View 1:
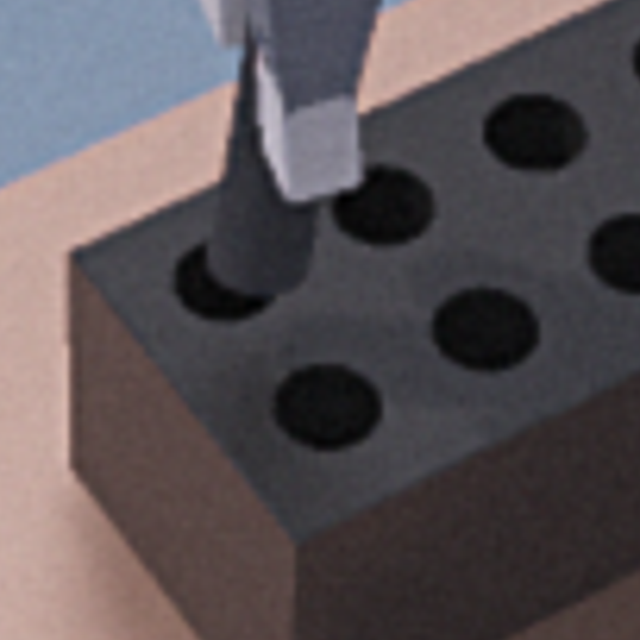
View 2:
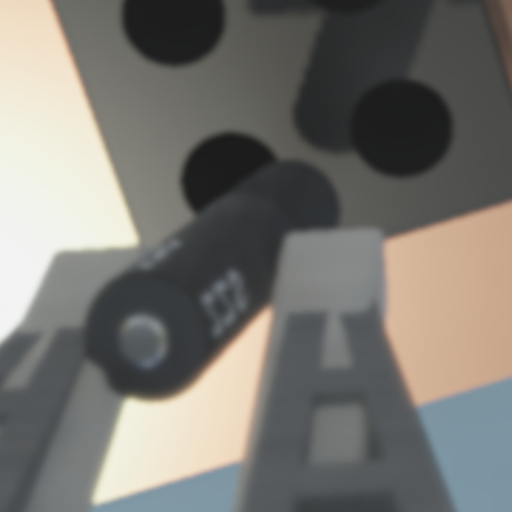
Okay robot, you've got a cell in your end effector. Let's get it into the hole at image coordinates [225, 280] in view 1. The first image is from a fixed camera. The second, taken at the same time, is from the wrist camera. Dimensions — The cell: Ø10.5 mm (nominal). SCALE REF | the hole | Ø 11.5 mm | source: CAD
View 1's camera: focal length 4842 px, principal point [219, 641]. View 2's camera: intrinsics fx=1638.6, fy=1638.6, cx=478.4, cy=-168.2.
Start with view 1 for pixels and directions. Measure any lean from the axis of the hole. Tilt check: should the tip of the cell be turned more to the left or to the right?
right
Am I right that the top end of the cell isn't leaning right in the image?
No
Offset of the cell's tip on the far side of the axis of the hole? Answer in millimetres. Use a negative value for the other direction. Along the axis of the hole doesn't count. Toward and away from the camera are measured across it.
-6.9
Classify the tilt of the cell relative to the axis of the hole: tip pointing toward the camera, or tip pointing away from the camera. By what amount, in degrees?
toward, 11.6°
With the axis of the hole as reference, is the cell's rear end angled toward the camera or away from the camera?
away
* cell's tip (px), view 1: [257, 266]
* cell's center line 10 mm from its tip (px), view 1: [271, 189]
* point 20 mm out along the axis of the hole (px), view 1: [229, 155]
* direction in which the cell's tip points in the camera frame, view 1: [-0.13, 0.72, 0.68]
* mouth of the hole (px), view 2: [232, 181]
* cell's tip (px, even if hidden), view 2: [292, 209]
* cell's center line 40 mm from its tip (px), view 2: [164, 322]
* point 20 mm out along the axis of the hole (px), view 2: [206, 256]
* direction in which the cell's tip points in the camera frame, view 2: [0.14, 0.00, 0.99]
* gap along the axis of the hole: 11.0 mm
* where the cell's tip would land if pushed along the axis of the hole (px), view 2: [301, 170]
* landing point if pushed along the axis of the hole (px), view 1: [255, 333]
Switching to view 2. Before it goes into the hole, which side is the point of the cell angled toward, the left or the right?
It's angled toward the right.
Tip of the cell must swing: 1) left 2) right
1
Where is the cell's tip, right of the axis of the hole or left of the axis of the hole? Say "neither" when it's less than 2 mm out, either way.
right
